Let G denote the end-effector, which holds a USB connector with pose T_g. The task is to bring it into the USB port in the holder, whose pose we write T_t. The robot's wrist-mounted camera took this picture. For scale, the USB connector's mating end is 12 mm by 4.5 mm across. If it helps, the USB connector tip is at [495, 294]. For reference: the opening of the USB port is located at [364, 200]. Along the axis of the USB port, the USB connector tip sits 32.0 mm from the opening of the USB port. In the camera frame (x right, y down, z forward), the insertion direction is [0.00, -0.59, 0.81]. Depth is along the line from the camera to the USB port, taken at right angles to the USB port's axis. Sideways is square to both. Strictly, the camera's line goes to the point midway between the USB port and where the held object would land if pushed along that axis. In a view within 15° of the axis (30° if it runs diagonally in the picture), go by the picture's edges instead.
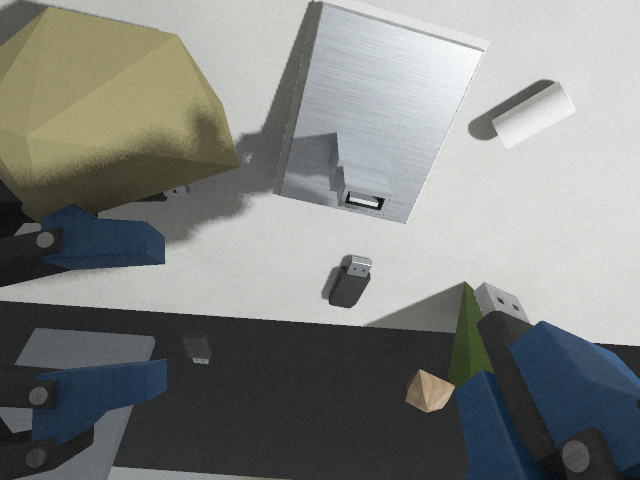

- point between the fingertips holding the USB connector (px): [532, 374]
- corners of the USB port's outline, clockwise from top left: [348, 190], [385, 198], [380, 210], [344, 202]
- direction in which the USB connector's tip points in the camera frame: [0.01, -0.61, 0.79]
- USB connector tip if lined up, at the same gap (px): [375, 264]
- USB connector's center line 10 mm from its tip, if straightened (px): [508, 321]
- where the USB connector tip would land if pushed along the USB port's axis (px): [462, 228]
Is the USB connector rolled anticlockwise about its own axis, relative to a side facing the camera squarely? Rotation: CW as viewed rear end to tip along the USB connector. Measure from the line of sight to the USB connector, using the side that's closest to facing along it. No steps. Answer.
yes
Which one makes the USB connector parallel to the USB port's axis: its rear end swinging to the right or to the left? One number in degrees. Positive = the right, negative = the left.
1
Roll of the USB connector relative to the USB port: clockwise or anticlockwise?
clockwise
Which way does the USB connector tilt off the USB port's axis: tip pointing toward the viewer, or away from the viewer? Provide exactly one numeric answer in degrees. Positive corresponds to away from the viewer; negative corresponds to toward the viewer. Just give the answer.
-1
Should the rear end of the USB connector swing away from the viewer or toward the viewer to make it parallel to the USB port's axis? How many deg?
1° toward
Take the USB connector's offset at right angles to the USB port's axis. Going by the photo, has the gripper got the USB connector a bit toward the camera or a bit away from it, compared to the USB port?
A bit away from the camera, 22.8 mm.
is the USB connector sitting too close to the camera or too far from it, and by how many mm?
too far from the camera, 22.8 mm
